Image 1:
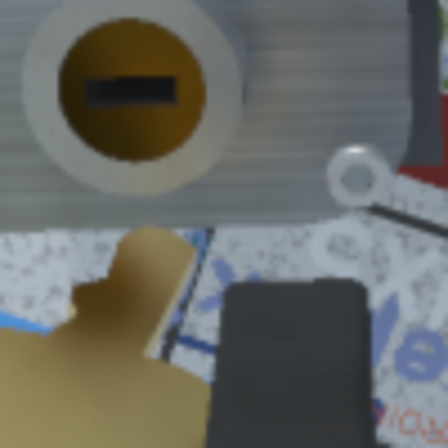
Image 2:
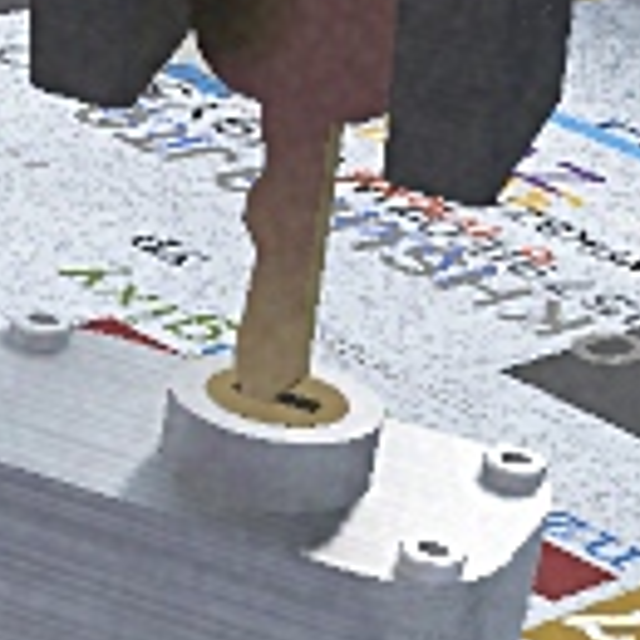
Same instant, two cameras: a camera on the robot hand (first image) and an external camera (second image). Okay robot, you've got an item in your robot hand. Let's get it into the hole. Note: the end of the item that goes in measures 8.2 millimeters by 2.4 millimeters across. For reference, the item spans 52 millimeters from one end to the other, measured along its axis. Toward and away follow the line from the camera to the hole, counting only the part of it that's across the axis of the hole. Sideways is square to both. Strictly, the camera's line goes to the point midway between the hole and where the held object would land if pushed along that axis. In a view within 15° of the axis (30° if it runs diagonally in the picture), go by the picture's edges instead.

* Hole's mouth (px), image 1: [131, 91]
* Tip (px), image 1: [158, 240]
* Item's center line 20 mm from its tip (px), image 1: [108, 323]
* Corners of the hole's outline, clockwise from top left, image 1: [84, 78], [176, 75], [178, 104], [87, 107]
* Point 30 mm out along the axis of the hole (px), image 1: [64, 198]
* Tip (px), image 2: [260, 396]
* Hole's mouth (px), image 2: [277, 396]
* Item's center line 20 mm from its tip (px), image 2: [288, 191]
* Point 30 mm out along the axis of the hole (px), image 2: [330, 103]
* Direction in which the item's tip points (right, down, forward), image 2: [-0.08, 0.89, 0.45]
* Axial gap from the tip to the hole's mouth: 5.3 mm
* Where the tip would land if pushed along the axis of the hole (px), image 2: [251, 448]
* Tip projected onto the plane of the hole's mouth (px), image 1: [166, 220]

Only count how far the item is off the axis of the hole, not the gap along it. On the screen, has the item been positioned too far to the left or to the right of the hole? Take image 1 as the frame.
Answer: It has been positioned too far to the right.

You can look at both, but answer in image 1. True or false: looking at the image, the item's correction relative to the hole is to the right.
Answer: False

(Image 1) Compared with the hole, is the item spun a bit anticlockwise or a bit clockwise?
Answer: clockwise

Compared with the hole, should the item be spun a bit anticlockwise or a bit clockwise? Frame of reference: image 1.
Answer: anticlockwise

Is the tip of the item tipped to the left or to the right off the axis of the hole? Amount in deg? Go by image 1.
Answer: 4 deg right

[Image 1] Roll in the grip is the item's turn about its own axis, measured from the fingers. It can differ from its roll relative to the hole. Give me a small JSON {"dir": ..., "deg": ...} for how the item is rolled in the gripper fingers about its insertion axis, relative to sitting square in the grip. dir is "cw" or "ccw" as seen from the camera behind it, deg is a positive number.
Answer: {"dir": "cw", "deg": 13}

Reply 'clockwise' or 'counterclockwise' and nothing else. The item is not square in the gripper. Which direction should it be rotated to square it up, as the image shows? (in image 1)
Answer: counterclockwise

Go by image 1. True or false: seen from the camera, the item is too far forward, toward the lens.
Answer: False

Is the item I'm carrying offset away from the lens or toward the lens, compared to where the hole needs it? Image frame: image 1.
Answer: It's offset away from the lens.
